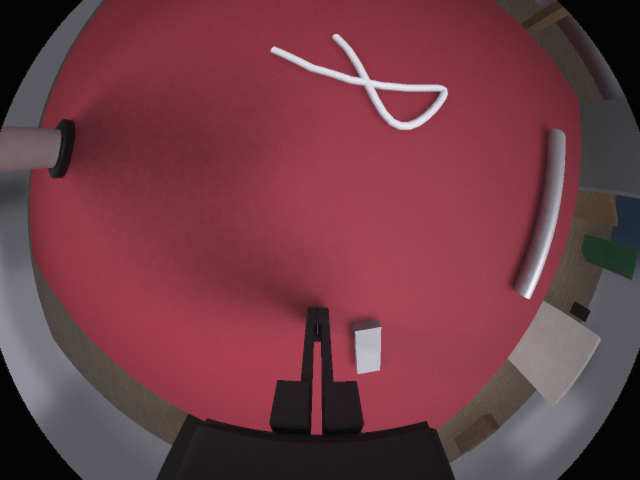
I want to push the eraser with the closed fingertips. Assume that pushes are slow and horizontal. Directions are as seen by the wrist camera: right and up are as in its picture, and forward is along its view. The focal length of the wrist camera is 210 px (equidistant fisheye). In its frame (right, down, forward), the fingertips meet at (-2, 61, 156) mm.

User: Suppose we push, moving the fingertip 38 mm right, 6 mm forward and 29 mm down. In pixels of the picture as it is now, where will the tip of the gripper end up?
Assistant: (362, 344)

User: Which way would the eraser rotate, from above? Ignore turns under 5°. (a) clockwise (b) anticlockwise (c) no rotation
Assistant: a
